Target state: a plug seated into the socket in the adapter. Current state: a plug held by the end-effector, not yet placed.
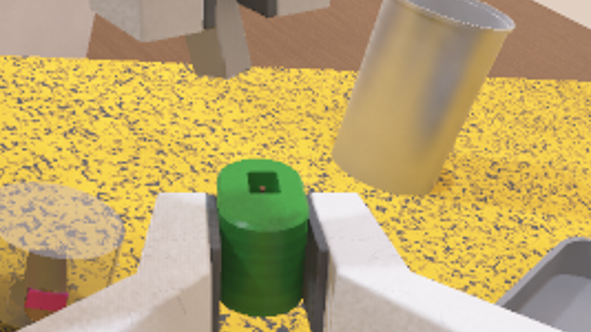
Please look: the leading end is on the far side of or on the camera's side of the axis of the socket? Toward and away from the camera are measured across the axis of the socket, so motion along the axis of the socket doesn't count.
Camera's side

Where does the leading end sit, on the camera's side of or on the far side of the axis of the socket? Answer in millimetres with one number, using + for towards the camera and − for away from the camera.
15

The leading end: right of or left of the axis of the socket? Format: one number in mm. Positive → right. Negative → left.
-6

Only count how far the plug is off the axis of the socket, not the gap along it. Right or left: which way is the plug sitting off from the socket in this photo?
left

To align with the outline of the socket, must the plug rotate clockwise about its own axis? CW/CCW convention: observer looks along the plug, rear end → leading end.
Yes

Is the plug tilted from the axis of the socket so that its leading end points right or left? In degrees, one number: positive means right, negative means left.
14

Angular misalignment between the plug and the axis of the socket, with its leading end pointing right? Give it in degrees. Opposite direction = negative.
14

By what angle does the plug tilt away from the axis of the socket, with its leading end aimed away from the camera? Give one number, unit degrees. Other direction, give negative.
-1

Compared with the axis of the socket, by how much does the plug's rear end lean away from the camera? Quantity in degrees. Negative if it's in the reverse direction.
1

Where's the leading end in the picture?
[223, 71]

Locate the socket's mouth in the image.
[263, 182]

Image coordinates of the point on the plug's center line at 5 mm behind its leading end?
[214, 34]

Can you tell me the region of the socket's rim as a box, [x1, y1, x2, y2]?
[246, 171, 281, 193]

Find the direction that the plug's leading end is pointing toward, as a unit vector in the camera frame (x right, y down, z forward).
[0.24, 0.84, 0.48]

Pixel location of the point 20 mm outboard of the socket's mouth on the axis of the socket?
[269, 61]

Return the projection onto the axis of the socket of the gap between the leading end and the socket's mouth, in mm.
24 mm

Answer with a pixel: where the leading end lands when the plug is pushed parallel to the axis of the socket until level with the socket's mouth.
[219, 229]

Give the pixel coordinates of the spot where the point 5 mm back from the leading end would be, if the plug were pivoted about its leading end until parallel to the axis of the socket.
[224, 34]
